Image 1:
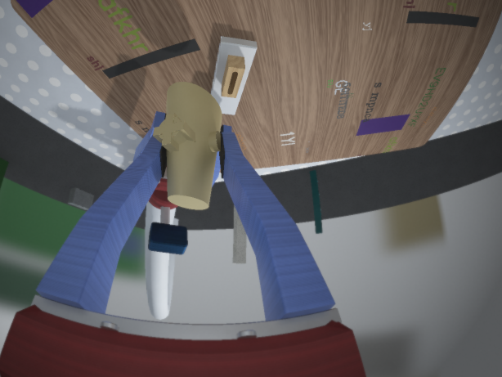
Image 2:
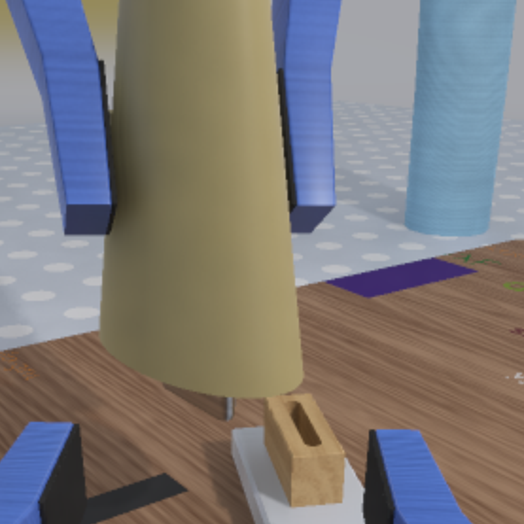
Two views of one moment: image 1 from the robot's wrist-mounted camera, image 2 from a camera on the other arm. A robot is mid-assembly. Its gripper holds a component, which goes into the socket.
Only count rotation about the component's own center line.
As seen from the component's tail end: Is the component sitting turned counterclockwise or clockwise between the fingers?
counterclockwise
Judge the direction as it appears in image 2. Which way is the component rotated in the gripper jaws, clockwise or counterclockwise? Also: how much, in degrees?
counterclockwise, 24 degrees
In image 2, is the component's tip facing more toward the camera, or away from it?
away
